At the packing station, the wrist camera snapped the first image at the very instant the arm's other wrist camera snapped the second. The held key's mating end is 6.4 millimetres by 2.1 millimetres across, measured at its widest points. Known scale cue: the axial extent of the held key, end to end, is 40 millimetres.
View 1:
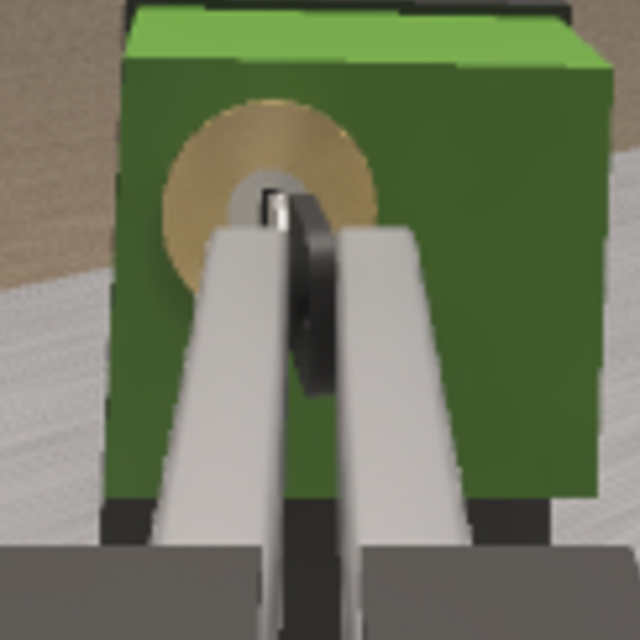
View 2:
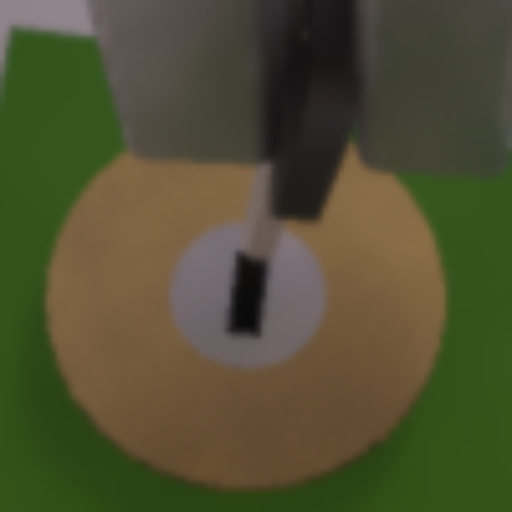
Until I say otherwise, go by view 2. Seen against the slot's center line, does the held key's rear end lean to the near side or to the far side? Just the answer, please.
Far side

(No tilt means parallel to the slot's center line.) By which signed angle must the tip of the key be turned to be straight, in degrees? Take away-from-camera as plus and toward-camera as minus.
+2°

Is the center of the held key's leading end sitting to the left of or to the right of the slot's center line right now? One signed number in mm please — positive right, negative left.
0

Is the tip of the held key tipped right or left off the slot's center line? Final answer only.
Left

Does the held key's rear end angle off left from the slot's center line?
No

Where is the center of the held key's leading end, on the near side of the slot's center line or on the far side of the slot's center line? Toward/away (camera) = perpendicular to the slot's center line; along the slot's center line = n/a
Far side
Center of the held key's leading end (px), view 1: [273, 204]
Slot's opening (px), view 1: [269, 212]
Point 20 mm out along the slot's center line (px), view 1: [275, 271]
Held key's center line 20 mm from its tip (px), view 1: [295, 258]
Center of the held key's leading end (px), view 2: [256, 235]
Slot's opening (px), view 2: [248, 293]
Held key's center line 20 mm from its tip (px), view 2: [294, 122]
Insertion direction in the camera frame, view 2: [-0.12, 0.37, 0.92]
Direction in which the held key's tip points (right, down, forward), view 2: [-0.22, 0.40, 0.89]
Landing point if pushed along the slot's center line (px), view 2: [255, 258]
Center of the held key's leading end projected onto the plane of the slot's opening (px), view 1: [272, 191]

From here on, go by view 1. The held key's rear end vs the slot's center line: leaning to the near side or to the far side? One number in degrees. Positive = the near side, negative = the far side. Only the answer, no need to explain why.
+2
